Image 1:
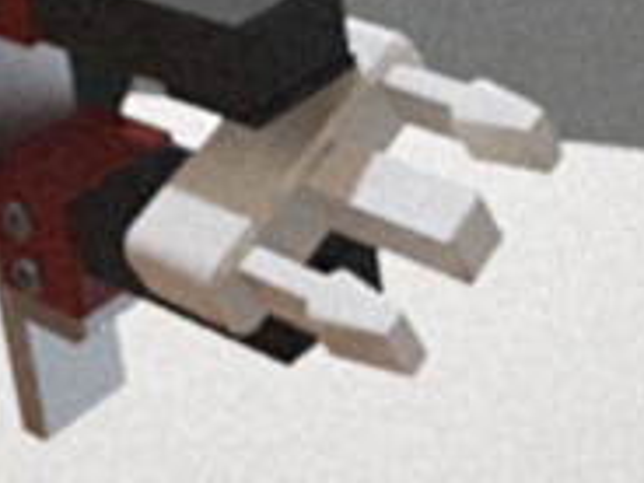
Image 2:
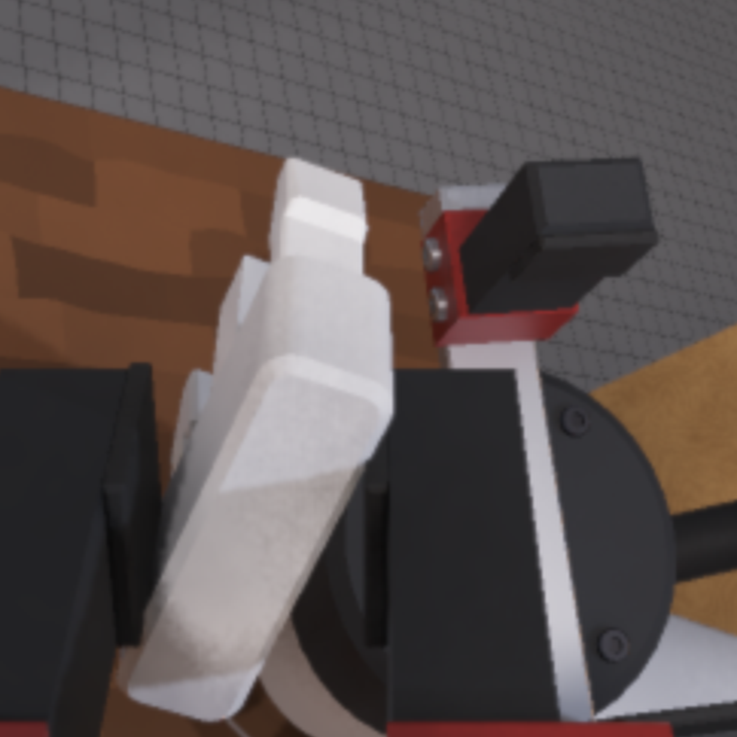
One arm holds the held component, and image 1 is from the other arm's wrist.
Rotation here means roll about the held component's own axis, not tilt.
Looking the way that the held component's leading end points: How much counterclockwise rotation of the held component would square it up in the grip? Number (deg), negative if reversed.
22.7
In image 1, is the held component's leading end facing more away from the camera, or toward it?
Toward
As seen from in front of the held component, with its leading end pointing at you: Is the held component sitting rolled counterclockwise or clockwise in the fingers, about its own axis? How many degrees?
22.7° counterclockwise
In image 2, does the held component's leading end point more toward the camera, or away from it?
Away
